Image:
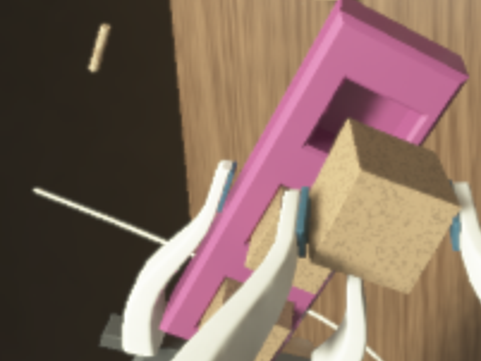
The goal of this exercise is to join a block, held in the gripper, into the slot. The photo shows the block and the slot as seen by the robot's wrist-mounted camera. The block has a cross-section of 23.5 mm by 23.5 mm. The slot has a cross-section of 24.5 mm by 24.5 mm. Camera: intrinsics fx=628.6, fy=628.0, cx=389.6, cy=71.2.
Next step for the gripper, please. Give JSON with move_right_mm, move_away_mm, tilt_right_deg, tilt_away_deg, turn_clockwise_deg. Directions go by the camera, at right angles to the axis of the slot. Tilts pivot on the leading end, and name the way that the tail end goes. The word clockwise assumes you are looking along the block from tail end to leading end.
{"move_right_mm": -1.6, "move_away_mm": 5.5, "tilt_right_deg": -7, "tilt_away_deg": 4, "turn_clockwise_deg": 2}
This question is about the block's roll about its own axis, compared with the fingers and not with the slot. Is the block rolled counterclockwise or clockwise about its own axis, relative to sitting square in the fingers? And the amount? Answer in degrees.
29° clockwise
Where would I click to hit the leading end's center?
x=370, y=175
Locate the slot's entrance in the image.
x=364, y=132
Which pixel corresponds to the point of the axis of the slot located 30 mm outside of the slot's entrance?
x=364, y=195
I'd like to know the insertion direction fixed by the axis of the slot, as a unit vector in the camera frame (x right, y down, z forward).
[-0.04, -0.42, 0.90]
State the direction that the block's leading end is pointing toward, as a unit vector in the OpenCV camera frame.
[-0.16, -0.36, 0.92]
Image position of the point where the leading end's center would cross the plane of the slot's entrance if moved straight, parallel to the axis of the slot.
x=369, y=115
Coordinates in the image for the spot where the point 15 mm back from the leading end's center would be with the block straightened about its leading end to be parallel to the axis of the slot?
x=371, y=214
